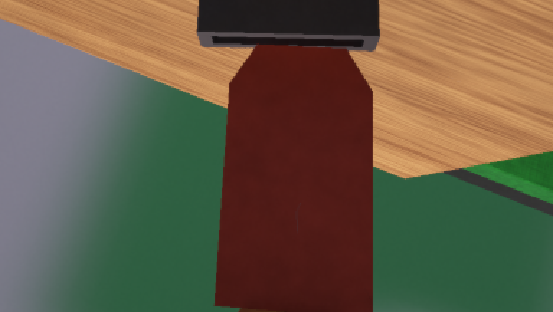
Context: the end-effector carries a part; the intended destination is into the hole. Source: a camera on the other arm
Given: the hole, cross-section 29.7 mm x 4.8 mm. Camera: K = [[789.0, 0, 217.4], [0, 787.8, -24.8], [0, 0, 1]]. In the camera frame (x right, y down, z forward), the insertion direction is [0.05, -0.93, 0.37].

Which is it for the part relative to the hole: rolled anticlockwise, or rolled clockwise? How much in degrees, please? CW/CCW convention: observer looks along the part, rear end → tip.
Clockwise, 1°
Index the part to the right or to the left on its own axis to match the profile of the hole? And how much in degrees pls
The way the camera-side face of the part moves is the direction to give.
Left, 1°
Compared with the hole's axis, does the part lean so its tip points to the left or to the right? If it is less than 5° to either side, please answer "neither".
neither
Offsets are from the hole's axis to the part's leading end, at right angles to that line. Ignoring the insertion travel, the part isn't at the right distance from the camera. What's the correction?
Move it farther from the camera.
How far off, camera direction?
5.2 mm too close to the camera.
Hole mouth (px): (287, 41)
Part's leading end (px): (301, 46)
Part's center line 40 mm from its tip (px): (294, 271)
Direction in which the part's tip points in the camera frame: [0.07, -0.92, 0.38]
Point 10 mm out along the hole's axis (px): (286, 91)
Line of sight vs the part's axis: 72°
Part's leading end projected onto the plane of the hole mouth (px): (301, 33)
